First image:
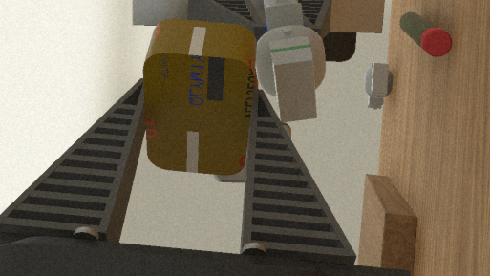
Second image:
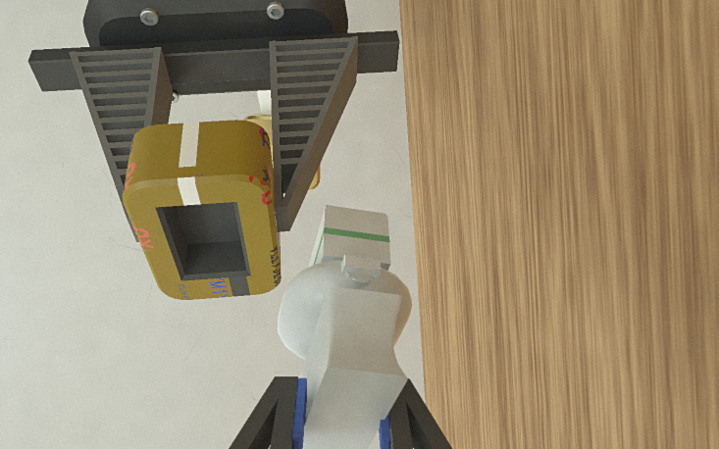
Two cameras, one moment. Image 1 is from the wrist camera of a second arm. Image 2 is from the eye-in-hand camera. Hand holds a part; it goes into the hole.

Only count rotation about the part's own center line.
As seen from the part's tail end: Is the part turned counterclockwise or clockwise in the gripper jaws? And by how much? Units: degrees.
Clockwise, 11°

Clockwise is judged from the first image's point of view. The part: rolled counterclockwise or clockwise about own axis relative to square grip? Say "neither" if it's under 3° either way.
Counterclockwise
